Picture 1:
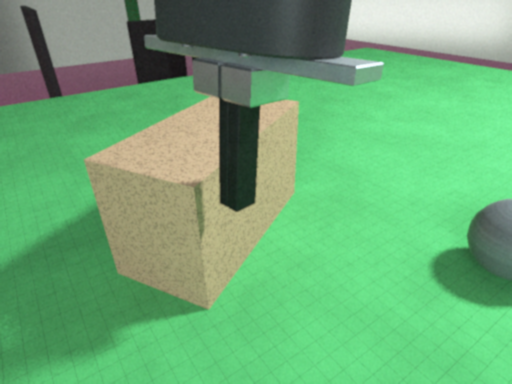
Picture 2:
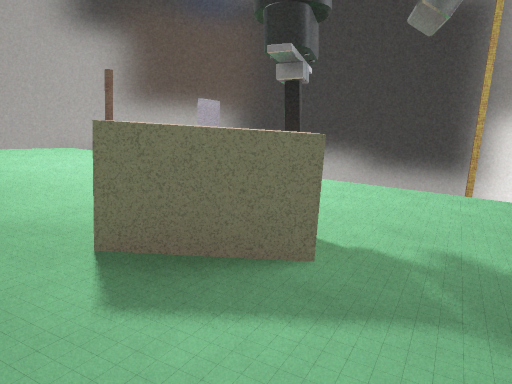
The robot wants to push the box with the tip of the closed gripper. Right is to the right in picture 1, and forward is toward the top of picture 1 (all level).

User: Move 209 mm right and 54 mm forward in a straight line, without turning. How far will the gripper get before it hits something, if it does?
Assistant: All the way
